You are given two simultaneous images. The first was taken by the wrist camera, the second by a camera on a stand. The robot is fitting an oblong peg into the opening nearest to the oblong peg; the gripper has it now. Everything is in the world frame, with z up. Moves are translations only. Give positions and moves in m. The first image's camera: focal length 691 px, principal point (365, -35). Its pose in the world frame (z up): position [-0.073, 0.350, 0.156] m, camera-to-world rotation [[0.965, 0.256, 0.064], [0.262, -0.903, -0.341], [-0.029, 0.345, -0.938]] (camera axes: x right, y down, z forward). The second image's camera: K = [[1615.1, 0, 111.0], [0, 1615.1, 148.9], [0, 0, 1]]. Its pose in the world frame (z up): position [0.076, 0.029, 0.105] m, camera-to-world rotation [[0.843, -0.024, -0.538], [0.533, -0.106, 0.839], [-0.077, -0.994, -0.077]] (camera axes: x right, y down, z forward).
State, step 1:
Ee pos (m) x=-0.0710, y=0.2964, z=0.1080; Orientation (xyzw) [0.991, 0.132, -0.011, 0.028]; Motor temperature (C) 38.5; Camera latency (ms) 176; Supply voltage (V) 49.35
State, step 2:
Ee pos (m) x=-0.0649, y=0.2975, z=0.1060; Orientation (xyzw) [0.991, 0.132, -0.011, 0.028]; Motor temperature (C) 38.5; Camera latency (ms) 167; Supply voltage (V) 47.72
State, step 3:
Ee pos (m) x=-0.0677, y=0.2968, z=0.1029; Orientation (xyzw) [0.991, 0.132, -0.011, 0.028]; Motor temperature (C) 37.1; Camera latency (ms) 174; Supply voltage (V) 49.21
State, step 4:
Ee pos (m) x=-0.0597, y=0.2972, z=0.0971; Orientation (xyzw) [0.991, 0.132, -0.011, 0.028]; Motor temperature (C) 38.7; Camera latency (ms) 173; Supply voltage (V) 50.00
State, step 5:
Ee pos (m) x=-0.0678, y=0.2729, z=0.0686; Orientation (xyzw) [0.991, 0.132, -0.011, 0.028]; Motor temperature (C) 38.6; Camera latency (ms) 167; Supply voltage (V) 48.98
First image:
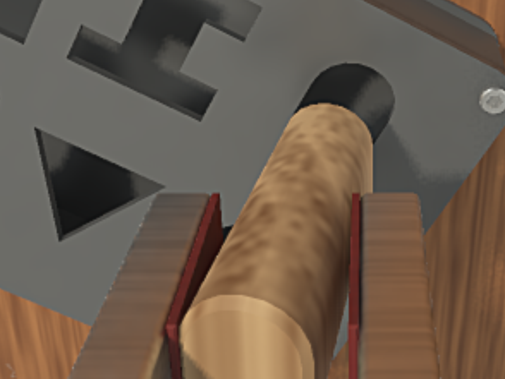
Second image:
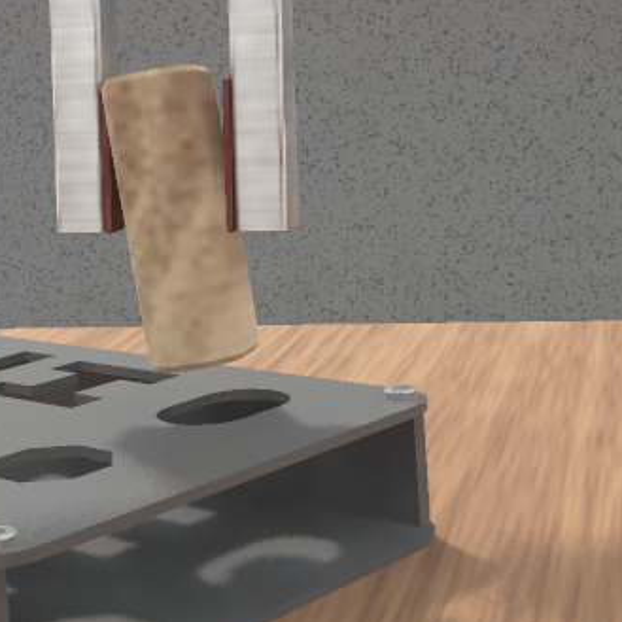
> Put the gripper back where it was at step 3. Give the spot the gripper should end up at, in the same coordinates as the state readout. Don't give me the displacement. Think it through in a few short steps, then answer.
Now at x=-0.0678, y=0.2729, z=0.0686
Move by x=0.0001, y=0.0239, z=0.0343
x: -0.0678 + 0.0001 = -0.0677
y: 0.2729 + 0.0239 = 0.2968
z: 0.0686 + 0.0343 = 0.1029
Answer: x=-0.0677, y=0.2968, z=0.1029

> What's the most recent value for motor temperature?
38.6 C
